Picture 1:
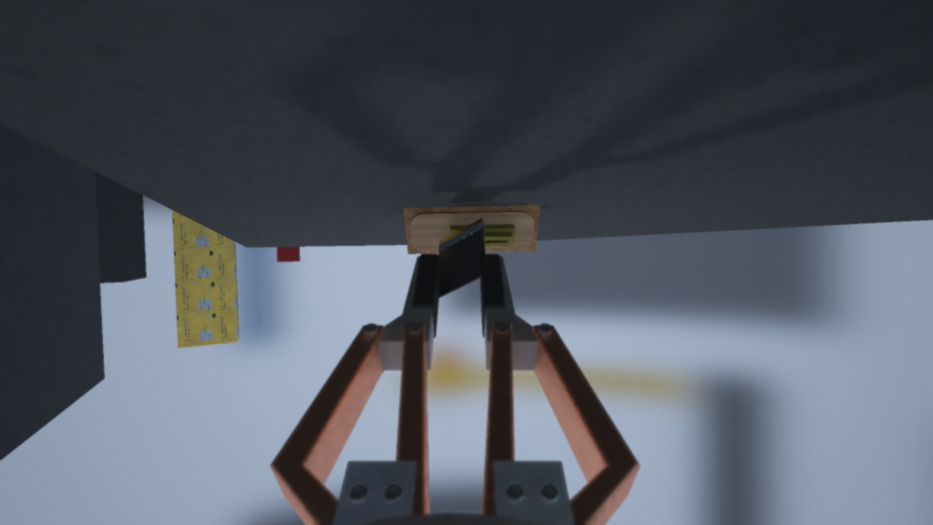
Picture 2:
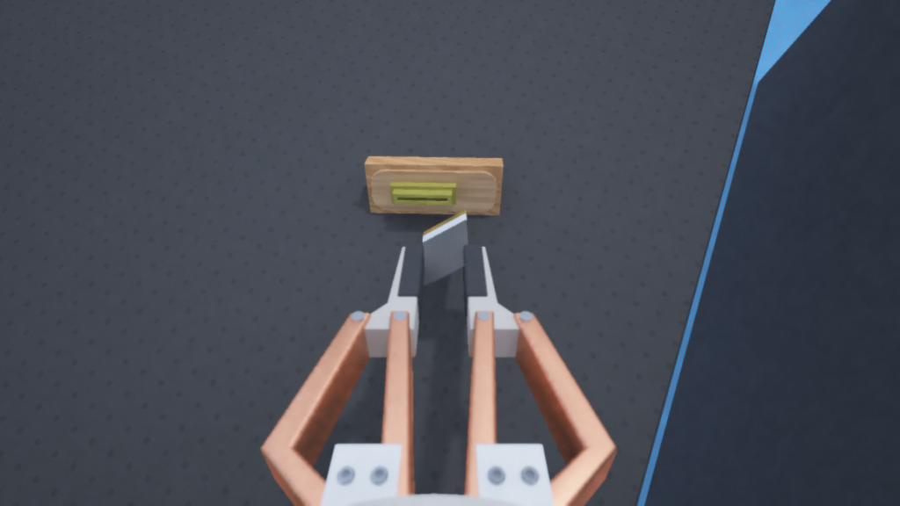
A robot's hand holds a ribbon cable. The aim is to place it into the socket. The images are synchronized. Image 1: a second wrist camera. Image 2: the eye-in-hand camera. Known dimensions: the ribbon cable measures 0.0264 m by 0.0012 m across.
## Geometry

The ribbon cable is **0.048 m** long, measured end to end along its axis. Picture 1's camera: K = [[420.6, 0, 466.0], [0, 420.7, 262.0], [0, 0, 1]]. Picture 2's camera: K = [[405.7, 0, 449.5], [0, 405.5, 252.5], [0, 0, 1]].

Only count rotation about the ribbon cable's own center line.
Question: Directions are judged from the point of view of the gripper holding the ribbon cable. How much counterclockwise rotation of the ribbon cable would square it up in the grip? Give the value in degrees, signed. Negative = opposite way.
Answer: -32

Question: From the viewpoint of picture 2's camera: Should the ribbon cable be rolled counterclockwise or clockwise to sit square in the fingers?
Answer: Clockwise
